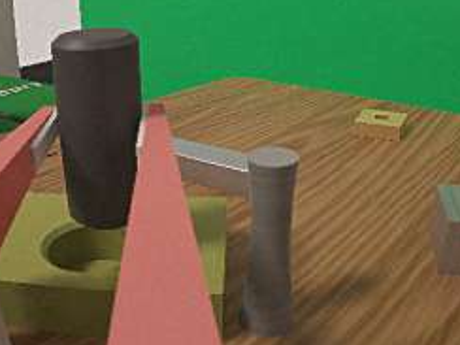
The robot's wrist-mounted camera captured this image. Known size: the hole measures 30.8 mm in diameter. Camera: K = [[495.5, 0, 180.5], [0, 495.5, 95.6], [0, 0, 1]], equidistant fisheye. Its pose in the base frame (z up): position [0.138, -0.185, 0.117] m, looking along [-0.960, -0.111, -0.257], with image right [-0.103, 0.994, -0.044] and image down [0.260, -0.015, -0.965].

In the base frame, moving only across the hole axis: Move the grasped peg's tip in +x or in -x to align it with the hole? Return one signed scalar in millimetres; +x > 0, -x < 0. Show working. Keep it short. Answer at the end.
Move right ≈ -6.8 mm, along [-0.31, 0.95, 0.00]
Move away from the camera ≈ 2.4 mm, along [-0.95, -0.31, 0.00]
x: -6.8 × -0.31 + 2.4 × -0.95 = -0.2 mm
So: -0.2

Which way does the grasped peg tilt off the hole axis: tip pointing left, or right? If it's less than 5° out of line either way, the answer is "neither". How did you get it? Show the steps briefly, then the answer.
Tip at [108, 212]
50 mm back along its center line: [96, 58]
If it were straight, that would be at [93, 57]
The difference has a component of 2.1 px right
At about 3.48 px/mm, that's 2.1 / 3.48 = 0.6 mm
Its rear end leans asin(0.6 / 50) = 1° that way, so its tip points left
So: neither

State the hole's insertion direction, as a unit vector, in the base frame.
[0.00, 0.00, -1.00]

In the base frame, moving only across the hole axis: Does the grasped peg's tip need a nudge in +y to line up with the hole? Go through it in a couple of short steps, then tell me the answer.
Move right ≈ -6.8 mm, along [-0.31, 0.95, 0.00]
Move away from the camera ≈ 2.4 mm, along [-0.95, -0.31, 0.00]
y: -6.8 × 0.95 + 2.4 × -0.31 = -7.2 mm
So: no

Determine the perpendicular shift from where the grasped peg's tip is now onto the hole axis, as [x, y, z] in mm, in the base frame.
[-0.2, -7.2, 0.0]

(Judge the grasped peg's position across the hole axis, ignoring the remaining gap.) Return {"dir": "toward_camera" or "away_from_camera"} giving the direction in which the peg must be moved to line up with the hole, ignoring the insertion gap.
{"dir": "away_from_camera"}

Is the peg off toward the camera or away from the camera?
toward the camera

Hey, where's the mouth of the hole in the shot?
[91, 242]

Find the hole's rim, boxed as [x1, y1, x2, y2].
[46, 220, 137, 268]

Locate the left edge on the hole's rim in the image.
[46, 247]

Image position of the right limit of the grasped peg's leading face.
[141, 208]

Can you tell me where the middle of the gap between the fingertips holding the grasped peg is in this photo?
[104, 113]

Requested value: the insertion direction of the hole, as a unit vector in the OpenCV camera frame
[0.04, 0.97, 0.26]

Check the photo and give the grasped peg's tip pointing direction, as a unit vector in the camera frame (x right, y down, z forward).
[0.02, 0.95, 0.30]

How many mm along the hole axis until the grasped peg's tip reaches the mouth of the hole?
11.9 mm
